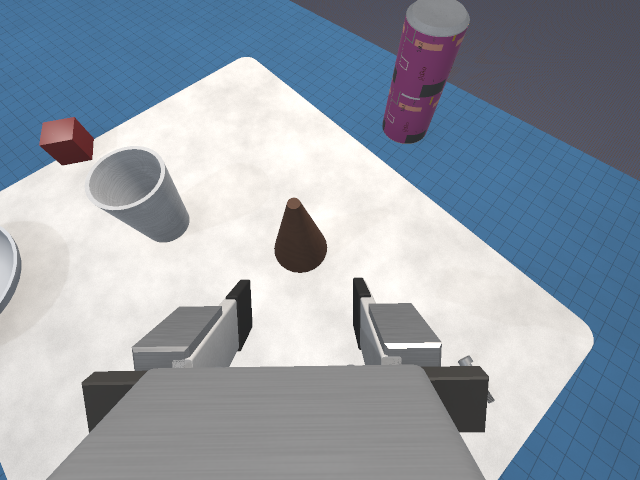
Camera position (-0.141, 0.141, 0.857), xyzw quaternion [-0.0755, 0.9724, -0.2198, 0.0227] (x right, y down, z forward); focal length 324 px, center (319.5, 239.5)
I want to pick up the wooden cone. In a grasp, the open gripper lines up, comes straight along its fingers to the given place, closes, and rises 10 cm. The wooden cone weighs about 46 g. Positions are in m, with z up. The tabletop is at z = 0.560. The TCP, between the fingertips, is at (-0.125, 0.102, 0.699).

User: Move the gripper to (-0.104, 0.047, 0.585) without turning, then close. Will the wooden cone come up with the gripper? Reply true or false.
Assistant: false

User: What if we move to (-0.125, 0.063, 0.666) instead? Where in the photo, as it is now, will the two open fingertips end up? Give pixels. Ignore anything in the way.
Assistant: (277, 256) and (355, 254)

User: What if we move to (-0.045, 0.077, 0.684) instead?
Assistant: (136, 247) and (221, 246)

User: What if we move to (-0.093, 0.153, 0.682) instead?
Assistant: (169, 403) and (272, 401)

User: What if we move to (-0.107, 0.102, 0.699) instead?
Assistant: (216, 297) and (316, 296)
